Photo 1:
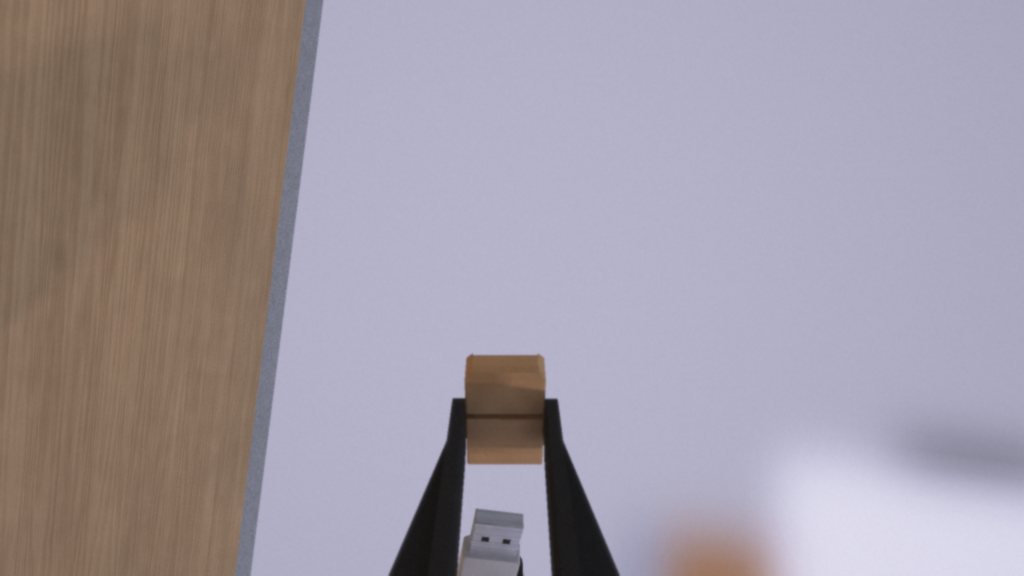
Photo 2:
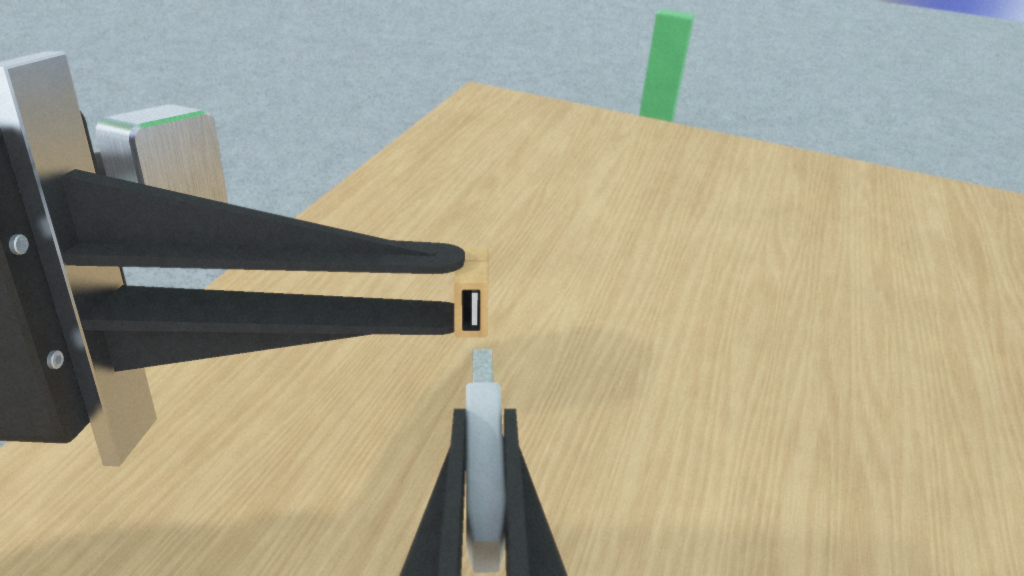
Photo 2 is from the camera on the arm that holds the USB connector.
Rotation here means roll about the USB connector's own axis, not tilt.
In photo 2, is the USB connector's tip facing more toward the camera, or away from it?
Away
